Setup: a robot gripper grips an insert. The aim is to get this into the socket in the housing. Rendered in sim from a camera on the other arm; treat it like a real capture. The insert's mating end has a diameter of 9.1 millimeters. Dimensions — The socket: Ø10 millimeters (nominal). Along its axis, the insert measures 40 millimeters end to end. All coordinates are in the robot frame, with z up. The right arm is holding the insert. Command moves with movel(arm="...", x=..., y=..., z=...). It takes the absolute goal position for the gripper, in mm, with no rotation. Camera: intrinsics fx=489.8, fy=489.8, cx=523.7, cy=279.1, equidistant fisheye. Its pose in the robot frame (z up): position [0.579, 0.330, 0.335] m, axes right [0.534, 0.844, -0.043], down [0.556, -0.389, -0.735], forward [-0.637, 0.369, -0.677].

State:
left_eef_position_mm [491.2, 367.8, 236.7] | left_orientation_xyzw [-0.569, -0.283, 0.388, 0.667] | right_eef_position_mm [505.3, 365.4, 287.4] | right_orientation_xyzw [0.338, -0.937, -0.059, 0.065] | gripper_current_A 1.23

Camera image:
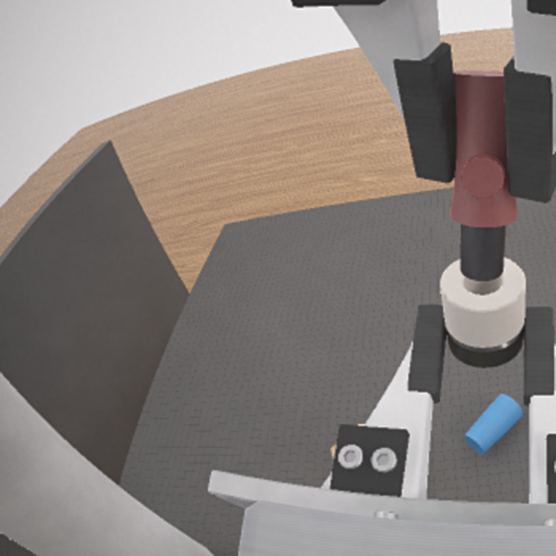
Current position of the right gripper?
[505.3, 365.4, 287.4]
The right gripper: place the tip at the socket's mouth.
movel(arm="right", x=491.3, y=371.4, z=271.2)
